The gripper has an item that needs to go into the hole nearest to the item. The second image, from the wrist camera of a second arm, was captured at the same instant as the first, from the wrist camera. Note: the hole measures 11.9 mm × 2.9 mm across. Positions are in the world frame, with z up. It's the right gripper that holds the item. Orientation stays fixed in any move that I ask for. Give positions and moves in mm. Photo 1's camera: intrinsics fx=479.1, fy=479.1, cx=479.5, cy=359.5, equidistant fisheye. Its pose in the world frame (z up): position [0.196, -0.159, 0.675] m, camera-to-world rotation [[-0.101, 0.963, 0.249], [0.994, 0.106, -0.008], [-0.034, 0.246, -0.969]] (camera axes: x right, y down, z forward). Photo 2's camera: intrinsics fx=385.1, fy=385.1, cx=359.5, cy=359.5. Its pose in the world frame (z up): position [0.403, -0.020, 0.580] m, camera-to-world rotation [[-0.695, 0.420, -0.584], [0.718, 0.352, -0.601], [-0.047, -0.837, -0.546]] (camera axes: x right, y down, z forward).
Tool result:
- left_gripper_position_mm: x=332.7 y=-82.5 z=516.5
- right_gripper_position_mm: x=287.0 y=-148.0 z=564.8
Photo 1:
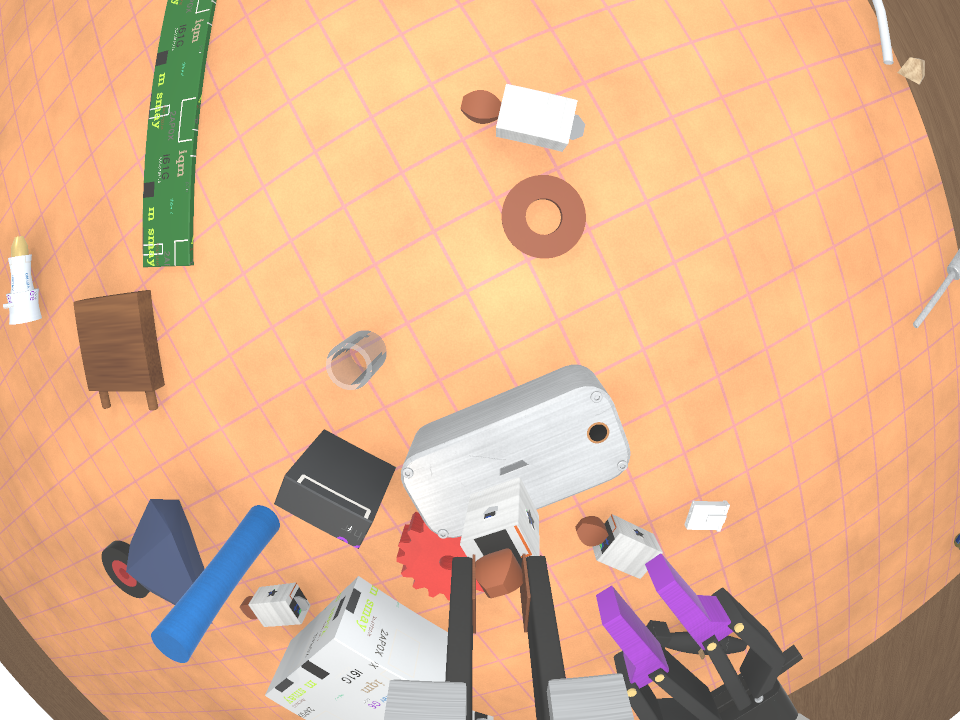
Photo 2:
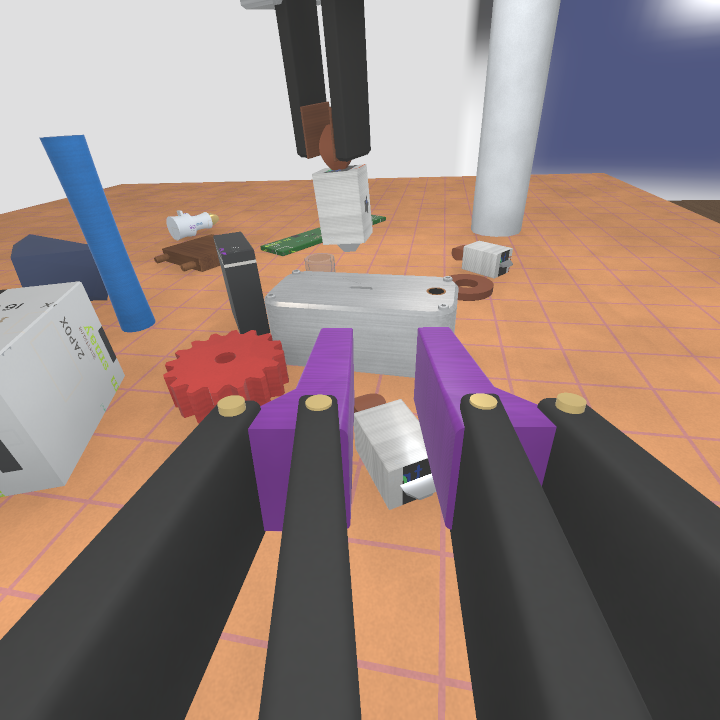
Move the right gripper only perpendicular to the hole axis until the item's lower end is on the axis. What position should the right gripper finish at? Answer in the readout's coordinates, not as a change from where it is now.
x=284.0 y=-145.3 z=564.8
